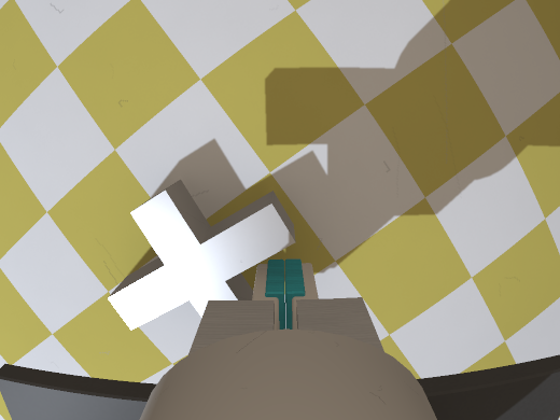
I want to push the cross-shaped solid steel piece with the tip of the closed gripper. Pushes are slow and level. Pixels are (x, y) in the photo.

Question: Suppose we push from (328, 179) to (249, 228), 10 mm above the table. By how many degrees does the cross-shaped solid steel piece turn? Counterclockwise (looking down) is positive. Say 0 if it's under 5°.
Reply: 0
